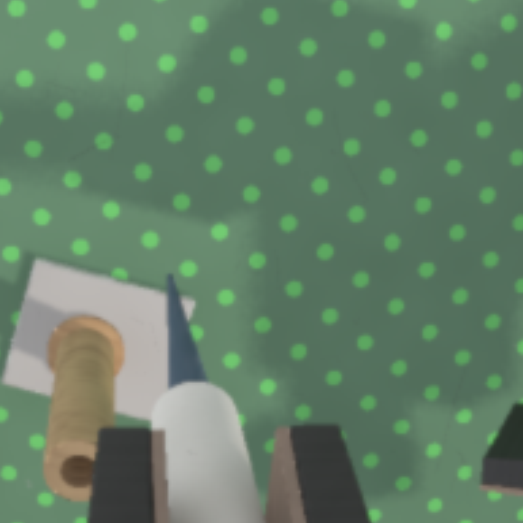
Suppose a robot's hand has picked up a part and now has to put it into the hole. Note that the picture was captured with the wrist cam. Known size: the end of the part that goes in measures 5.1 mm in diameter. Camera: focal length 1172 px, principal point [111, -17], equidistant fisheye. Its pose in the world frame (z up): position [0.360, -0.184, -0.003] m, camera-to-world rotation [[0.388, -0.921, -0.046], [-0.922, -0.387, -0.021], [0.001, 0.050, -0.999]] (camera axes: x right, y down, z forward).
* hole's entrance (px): [79, 471]
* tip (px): [169, 277]
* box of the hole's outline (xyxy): [60, 454, 98, 488]
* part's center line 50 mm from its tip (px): [194, 418]
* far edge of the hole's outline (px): [80, 488]
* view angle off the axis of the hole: 27°
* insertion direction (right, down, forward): [0.00, -0.05, 1.00]
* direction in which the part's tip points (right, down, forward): [0.00, -0.05, 1.00]
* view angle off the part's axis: 17°
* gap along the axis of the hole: 0.1 mm
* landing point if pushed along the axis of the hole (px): [169, 277]

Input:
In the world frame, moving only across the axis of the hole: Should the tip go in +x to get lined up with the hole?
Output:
no

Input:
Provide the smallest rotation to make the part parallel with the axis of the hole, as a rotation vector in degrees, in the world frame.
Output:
[0, 0, 0]

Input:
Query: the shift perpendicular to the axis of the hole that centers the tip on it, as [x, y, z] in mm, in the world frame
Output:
[-34.0, 0.0, 0.0]

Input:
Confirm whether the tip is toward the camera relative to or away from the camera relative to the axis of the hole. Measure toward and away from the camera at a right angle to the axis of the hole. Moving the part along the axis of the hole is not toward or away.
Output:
toward

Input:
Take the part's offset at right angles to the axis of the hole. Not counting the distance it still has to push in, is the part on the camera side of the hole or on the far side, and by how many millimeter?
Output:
On the camera side, 30.9 mm.
